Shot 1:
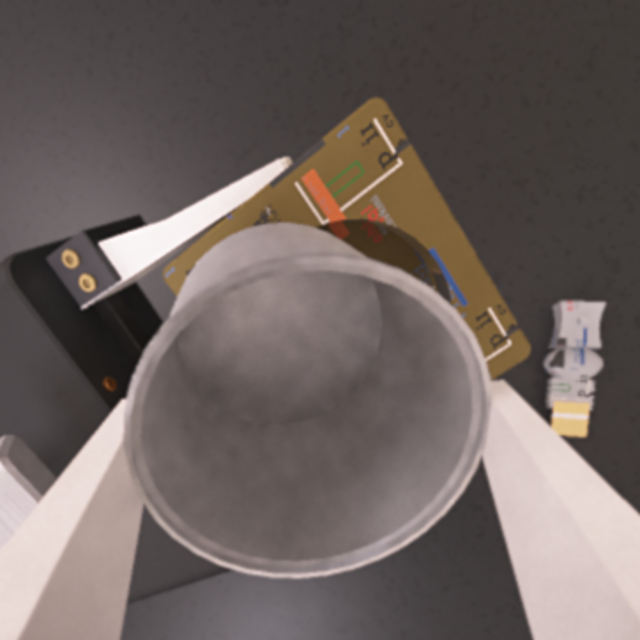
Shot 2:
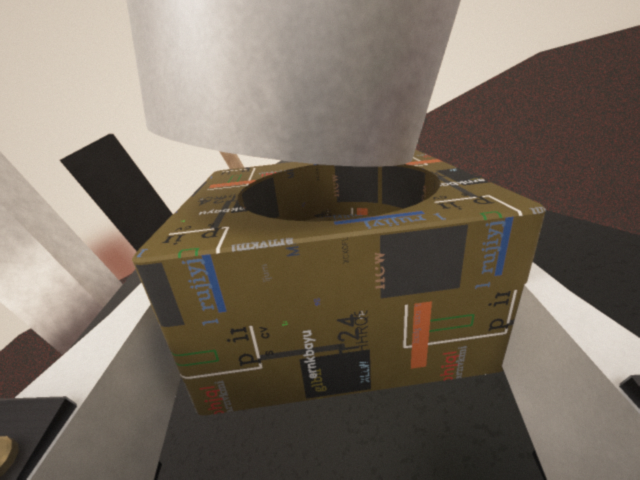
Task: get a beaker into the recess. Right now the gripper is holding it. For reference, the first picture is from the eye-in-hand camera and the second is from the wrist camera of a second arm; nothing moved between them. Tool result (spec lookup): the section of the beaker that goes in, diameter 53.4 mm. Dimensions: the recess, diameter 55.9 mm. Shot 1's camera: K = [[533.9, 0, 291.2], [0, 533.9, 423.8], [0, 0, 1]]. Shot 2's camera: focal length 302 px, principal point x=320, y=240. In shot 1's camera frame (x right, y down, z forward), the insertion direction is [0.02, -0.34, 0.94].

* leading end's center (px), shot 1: x=281, y=334
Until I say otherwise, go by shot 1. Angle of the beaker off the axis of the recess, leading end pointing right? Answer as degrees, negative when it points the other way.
-8.0
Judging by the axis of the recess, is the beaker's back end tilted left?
no
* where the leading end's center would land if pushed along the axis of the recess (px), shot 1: x=283, y=323
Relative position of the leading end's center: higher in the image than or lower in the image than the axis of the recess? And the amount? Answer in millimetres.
higher, 0.4 mm
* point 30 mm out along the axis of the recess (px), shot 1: x=363, y=348
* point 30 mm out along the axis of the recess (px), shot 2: x=327, y=62
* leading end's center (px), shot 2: x=287, y=138
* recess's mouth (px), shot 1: x=352, y=325
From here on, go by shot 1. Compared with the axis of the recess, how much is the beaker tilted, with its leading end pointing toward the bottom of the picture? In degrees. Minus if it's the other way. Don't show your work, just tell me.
-9.8
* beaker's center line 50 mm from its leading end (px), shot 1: x=311, y=435
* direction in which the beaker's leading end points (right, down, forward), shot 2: [-0.13, 0.90, 0.41]
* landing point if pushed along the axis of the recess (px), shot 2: x=296, y=205
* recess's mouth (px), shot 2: x=336, y=182
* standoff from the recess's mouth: 15.4 mm
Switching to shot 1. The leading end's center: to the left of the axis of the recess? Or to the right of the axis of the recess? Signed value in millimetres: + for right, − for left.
-19.3
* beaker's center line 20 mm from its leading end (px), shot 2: x=296, y=28
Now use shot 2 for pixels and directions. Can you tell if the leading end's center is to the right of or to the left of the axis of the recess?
left
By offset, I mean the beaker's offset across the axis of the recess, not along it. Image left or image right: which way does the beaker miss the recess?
Image left
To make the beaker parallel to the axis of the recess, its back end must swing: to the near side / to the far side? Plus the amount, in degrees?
near side, 1.4°
